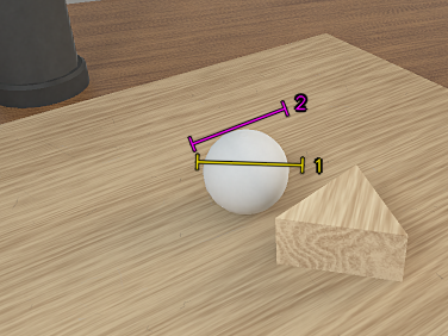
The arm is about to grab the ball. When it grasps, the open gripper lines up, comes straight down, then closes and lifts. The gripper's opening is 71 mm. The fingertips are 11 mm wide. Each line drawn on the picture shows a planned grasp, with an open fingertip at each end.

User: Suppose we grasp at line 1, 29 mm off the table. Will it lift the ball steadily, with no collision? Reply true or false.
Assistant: true
